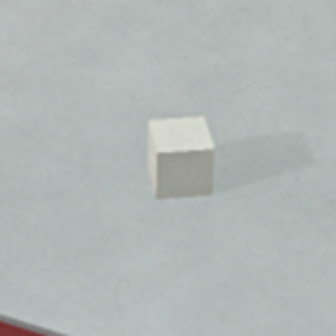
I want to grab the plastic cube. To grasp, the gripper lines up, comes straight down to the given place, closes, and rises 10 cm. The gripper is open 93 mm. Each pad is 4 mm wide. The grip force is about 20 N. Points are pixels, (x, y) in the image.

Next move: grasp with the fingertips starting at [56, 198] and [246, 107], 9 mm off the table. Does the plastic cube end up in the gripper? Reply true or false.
false
